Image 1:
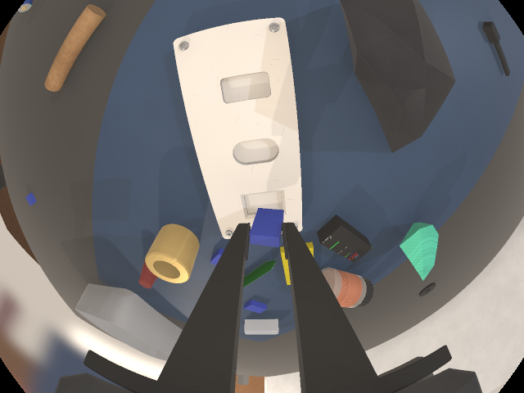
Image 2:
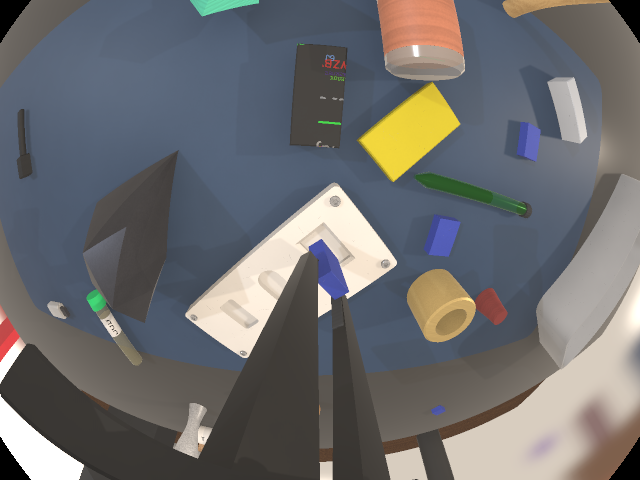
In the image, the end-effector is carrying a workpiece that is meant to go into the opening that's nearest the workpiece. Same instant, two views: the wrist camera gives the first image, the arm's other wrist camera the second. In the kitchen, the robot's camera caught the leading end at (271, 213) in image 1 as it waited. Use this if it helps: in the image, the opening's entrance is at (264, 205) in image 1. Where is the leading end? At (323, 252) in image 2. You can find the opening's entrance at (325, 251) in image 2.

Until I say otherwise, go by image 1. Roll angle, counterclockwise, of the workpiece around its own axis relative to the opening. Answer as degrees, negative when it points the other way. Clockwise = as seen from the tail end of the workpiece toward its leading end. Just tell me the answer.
-6
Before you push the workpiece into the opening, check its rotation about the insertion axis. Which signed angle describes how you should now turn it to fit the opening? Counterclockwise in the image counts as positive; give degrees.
+6°
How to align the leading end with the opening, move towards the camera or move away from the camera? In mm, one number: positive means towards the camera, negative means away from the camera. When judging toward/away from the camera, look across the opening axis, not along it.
0.6
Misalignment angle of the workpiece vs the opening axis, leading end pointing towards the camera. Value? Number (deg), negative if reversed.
1
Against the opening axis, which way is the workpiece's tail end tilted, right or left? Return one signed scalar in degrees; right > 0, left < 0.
-11
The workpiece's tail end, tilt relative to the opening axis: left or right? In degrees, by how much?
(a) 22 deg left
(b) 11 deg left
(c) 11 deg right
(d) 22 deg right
b
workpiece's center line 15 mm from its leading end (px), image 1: (266, 231)
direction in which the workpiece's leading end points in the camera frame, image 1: [0.18, -0.53, 0.83]
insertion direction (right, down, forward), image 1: [0.00, -0.52, 0.85]
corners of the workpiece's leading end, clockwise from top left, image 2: (308, 246), (321, 238), (337, 258), (325, 266)
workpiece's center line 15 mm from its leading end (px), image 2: (329, 275)
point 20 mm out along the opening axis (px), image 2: (329, 274)
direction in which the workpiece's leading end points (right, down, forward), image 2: [-0.16, -0.55, 0.82]
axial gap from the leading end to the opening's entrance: 7.7 mm
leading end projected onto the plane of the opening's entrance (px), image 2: (322, 245)
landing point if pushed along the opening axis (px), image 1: (270, 205)
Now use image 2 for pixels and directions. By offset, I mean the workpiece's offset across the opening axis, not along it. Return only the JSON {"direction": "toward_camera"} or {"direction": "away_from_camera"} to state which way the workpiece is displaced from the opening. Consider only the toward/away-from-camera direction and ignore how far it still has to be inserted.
{"direction": "toward_camera"}
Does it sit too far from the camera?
No.
